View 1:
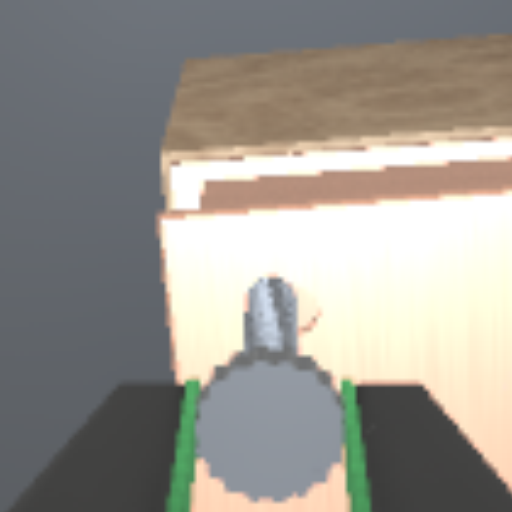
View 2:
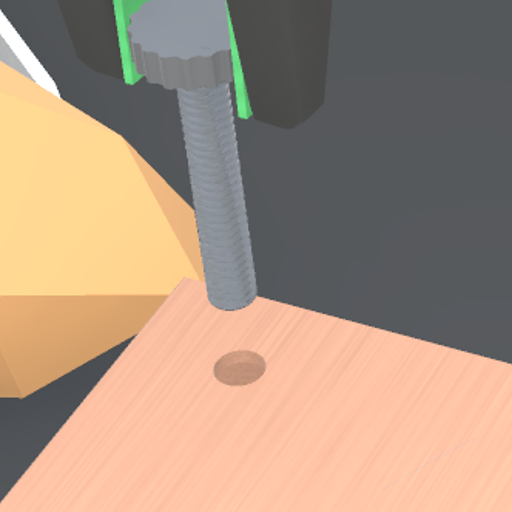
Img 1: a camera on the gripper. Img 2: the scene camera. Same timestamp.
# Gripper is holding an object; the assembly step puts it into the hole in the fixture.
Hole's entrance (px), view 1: [292, 310]
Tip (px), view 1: [271, 299]
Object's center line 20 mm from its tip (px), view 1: [270, 374]
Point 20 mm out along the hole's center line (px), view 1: [294, 383]
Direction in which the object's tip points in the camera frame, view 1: [0.00, -0.39, 0.92]
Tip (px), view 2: [232, 295]
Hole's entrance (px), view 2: [239, 368]
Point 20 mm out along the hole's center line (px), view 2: [216, 210]
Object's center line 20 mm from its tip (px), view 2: [209, 133]
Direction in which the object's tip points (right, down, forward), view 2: [0.04, 0.78, 0.63]
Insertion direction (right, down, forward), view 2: [0.04, 0.78, 0.63]
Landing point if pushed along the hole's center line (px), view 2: [239, 342]
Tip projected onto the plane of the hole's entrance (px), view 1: [271, 279]

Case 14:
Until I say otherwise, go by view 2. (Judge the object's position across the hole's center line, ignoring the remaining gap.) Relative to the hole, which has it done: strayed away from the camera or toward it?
away

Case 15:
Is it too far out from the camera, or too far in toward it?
Too far out from the camera, 4 mm.

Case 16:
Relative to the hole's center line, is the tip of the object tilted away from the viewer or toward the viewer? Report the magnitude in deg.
0 deg
